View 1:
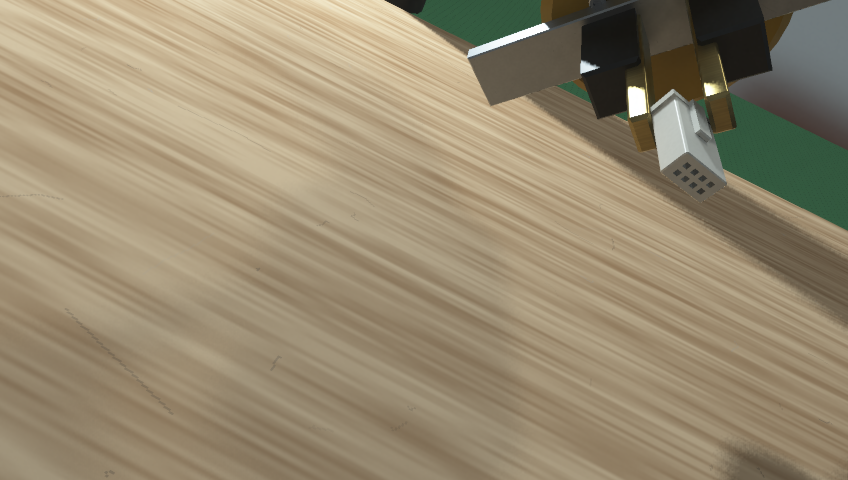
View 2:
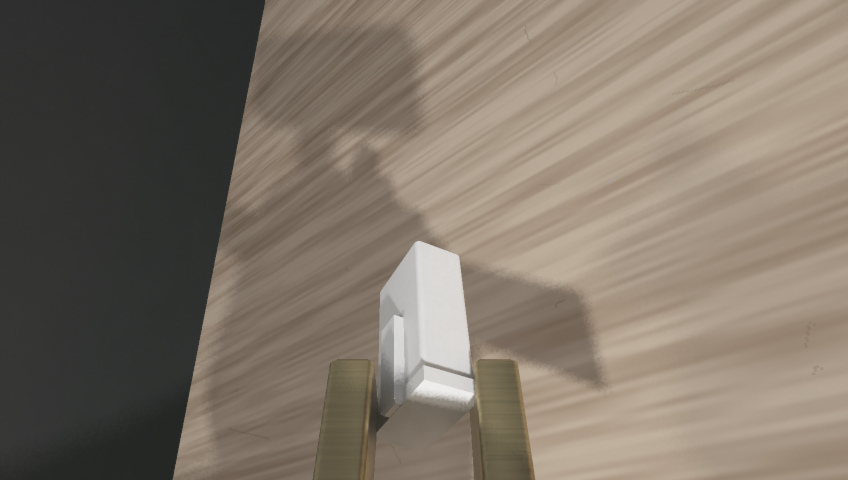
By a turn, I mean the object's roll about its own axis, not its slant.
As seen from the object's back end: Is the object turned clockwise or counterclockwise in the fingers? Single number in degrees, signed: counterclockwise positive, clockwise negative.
-28
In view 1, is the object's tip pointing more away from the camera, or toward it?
toward
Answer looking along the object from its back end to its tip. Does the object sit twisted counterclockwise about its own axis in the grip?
no
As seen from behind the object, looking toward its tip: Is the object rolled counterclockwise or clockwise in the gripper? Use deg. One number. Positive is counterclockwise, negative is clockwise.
-28
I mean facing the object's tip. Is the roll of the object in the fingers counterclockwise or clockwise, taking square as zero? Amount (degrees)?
counterclockwise, 28 degrees
